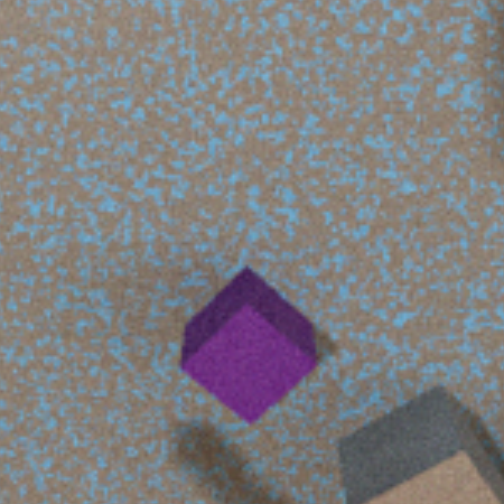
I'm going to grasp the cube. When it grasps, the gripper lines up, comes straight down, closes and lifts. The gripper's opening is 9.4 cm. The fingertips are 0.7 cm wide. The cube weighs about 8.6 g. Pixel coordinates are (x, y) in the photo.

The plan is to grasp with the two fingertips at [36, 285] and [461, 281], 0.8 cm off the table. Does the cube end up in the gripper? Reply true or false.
false
